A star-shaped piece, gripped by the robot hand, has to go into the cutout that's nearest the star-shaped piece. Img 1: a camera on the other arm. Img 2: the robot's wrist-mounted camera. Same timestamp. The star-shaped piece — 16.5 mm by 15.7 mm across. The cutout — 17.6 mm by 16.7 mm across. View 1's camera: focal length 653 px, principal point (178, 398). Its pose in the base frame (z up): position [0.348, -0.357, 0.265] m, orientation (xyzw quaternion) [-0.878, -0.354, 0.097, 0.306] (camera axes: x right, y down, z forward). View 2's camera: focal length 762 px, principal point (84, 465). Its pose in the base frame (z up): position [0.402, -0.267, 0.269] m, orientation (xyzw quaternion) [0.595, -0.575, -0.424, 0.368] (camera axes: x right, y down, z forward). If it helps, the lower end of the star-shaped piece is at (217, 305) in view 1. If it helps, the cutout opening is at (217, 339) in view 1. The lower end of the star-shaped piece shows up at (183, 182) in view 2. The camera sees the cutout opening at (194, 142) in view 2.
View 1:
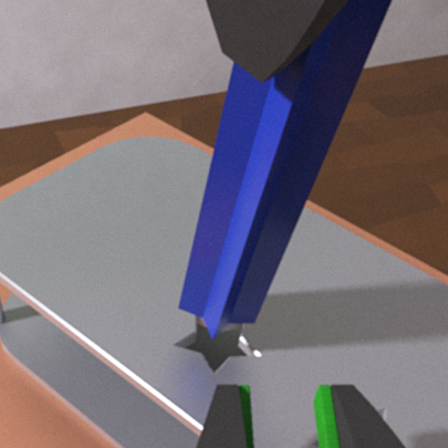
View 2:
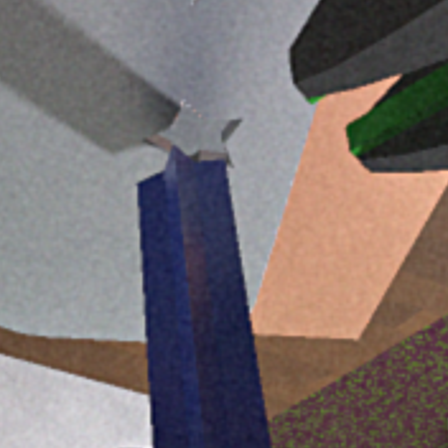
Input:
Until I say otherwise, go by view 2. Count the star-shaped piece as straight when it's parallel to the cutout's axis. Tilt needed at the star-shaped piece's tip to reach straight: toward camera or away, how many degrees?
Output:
Toward, 11°
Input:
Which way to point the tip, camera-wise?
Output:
Toward the camera.
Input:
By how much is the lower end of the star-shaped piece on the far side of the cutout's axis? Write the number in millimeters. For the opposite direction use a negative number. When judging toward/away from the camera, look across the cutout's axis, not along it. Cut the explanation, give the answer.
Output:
2.2
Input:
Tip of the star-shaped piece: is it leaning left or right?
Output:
Left.
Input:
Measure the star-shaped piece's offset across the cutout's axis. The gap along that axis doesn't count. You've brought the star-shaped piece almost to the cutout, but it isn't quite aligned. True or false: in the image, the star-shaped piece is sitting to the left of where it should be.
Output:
True
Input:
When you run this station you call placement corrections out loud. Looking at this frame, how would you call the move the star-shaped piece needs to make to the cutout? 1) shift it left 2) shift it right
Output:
2
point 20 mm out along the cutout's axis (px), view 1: (227, 270)
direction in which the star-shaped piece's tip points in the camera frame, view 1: [-0.13, 0.44, 0.89]
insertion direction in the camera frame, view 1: [-0.05, 0.61, 0.79]
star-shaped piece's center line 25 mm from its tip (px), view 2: (193, 278)
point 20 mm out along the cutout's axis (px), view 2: (191, 229)
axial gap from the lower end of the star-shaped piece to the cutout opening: 7.7 mm
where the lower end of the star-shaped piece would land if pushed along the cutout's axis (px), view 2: (184, 151)
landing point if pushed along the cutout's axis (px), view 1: (214, 330)
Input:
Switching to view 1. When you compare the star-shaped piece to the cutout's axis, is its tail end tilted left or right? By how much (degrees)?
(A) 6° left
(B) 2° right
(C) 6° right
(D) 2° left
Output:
C
